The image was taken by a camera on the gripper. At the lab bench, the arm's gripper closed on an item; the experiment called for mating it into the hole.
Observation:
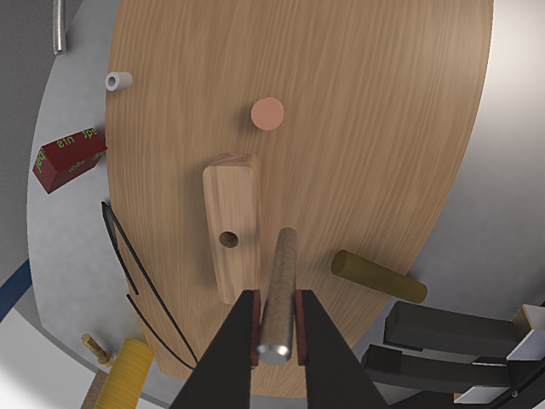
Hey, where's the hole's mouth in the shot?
[228, 239]
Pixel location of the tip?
[288, 234]
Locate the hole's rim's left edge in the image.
[219, 237]
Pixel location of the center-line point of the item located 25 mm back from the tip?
[285, 260]
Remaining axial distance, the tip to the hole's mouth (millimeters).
5 mm
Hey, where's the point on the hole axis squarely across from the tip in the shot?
[227, 244]
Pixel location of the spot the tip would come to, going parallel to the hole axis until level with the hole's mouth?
[288, 229]
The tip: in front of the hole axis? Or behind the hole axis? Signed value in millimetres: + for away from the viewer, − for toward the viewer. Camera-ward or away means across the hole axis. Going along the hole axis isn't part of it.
-14
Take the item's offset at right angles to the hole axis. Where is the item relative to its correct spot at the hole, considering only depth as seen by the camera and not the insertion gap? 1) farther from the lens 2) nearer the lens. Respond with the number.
2
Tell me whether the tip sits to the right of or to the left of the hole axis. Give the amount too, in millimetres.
33 mm right
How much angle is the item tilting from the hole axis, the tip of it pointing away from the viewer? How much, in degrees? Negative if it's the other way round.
5
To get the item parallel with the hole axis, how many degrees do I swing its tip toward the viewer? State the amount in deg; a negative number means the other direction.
5
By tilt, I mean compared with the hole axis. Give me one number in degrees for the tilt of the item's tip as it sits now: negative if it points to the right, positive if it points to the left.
-5°
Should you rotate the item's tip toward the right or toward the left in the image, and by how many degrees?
Toward the left, 5°
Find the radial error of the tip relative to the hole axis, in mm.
36
